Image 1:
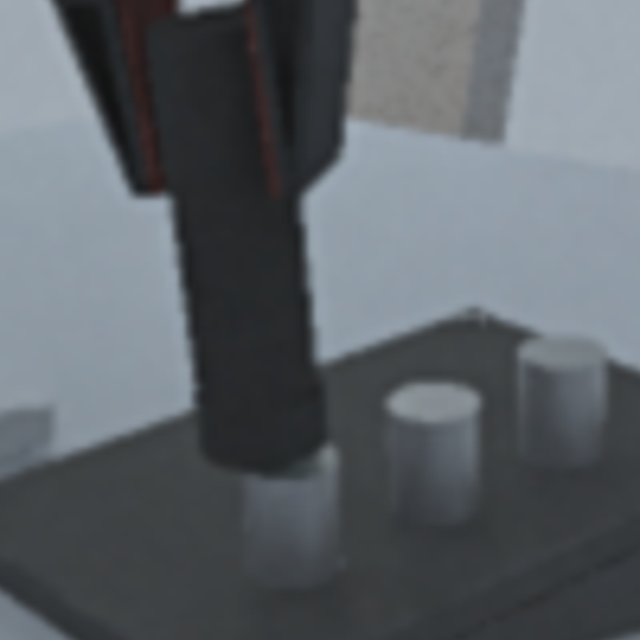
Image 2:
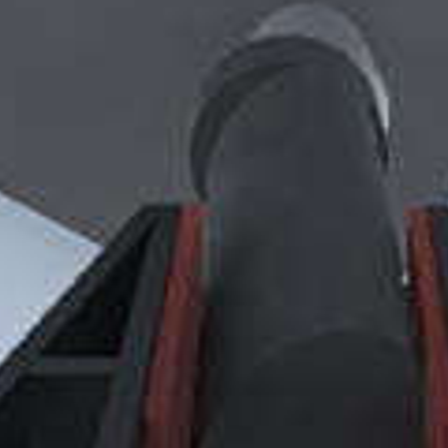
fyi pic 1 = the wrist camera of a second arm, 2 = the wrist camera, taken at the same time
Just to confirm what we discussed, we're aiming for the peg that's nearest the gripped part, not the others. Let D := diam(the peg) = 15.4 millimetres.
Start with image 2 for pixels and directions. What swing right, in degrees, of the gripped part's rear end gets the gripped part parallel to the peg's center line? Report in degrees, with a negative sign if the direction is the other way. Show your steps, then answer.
Leading end at (286,124)
50 mm back along its center line: (301,352)
If it were straight, that would be at (329,332)
The difference has a component of 31.7 px left
At about 12.77 px/mm, that's 31.7 / 12.77 = 2.5 mm
Its rear end leans asin(2.5 / 50) = 3° that way, so its leading end points right
Answer: 3
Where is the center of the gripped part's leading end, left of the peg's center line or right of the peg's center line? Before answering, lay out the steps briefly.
Leading end at (286,124), peg at (320,114)
Gap along the axis ≈ 2.4 mm
Pushed straight on, it lands at (285,117)
Its miss has a component of 34.7 px left
Scale that way ≈ 9.0 px/mm
Offset = 34.7 / 9.0 = 3.9 mm
Answer: Left
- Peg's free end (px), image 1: (288,459)
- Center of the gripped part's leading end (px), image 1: (264,442)
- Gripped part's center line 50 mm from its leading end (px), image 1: (228,127)
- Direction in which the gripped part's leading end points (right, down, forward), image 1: [0.09, 0.84, 0.54]
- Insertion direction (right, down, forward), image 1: [0.03, 0.85, 0.53]
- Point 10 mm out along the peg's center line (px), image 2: (328,145)
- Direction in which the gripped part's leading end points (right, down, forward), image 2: [-0.04, -0.21, 0.98]
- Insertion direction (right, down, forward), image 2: [-0.08, -0.18, 0.98]
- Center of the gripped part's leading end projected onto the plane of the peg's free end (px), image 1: (265,456)
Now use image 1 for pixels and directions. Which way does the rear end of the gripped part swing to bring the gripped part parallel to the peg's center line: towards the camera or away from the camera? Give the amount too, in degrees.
Away, 1°
